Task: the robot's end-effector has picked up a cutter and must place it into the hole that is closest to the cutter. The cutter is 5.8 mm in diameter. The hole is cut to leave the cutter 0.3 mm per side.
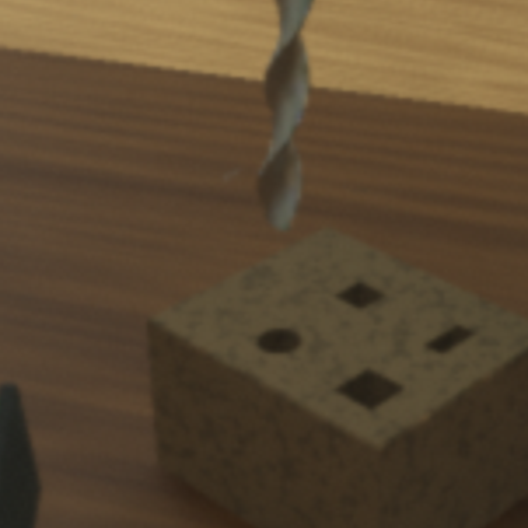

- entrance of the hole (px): (279, 341)
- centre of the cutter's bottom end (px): (276, 219)
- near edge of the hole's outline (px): (279, 353)
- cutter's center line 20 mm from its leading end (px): (286, 80)
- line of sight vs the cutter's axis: 59 degrees
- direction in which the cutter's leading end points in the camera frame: [-0.09, 0.87, 0.49]
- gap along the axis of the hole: 20.5 mm
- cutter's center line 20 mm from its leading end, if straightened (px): (272, 77)
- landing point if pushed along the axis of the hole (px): (280, 353)
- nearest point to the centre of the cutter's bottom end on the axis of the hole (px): (275, 208)

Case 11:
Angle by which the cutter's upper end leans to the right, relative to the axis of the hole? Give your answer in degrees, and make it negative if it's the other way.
5

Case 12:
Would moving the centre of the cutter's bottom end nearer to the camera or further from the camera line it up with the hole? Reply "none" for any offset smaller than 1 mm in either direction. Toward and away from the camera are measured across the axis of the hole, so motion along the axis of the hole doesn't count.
further
